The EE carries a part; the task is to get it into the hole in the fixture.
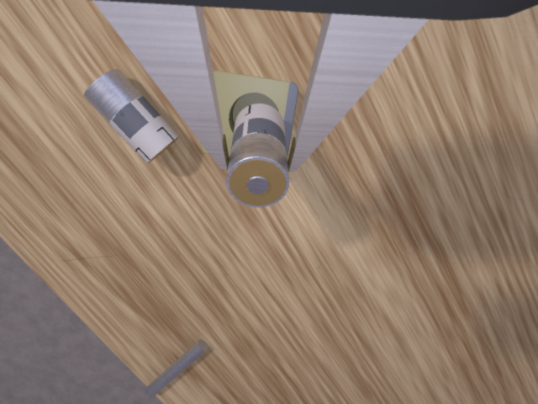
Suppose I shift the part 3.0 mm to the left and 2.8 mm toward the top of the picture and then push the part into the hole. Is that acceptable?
Not yet. Tilt the part's back end 20.6 degrees toward the top of the picture, pivoting on its tip. Then make that move, and push it straight in.
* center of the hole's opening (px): (254, 119)
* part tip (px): (259, 126)
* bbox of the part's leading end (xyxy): [235, 103, 284, 148]
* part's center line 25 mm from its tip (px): (258, 151)
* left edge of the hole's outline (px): (228, 119)
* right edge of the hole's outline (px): (279, 119)
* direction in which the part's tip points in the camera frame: [0.00, -0.64, 0.76]

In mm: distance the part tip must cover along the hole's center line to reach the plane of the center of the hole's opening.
Hard to tell when looking along the axis: about 0 to 18 mm. A look from the side would help.
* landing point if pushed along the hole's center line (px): (260, 124)
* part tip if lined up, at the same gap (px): (253, 121)
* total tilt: 20.6 degrees
